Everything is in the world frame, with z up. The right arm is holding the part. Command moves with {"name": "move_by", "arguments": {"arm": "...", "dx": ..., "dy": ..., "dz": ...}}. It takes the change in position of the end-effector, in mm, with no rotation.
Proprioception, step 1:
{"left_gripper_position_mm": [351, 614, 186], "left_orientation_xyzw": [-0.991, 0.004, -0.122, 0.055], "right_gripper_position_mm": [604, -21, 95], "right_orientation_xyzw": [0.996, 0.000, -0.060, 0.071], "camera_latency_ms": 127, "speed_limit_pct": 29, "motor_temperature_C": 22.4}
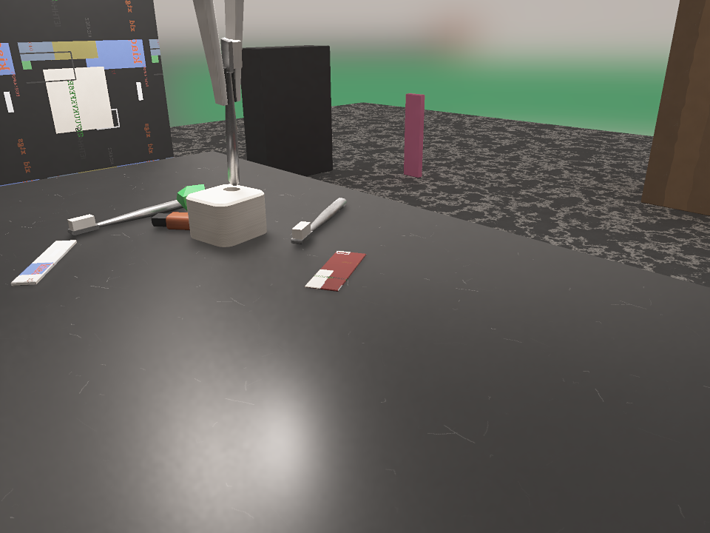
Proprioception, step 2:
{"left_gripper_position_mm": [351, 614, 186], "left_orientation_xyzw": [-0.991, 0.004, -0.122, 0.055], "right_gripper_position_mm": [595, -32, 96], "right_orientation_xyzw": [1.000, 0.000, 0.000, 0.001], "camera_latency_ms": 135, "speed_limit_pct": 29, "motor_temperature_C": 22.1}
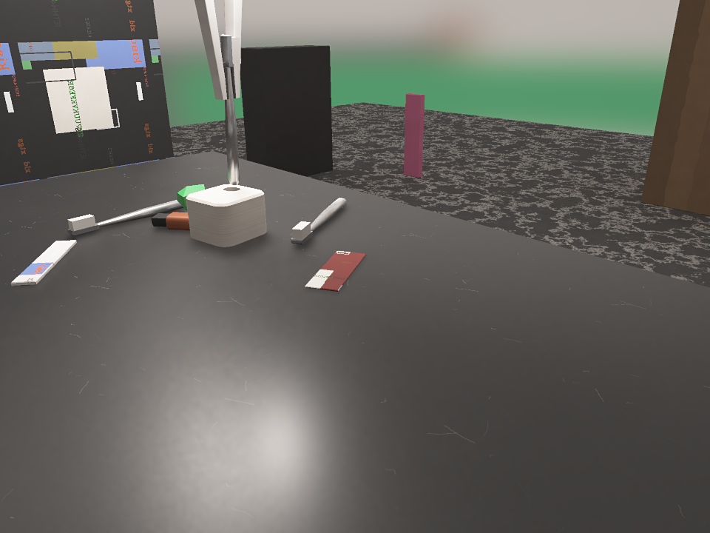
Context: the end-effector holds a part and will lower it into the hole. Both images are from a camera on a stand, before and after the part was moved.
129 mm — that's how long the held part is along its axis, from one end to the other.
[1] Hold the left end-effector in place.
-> {"name": "move_by", "arguments": {"arm": "left", "dx": 0, "dy": 0, "dz": 0}}
